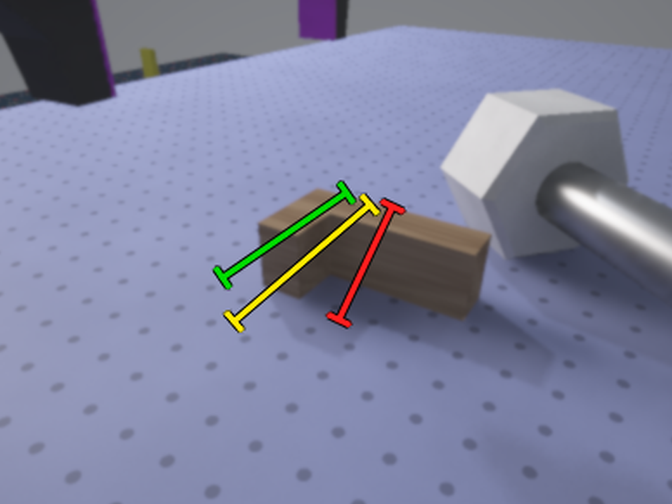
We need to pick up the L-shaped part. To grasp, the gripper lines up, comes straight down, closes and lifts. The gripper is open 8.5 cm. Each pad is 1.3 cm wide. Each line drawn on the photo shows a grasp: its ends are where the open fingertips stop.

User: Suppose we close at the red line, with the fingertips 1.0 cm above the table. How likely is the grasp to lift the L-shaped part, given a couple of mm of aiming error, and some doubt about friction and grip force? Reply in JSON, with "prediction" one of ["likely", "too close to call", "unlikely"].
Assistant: {"prediction": "likely"}
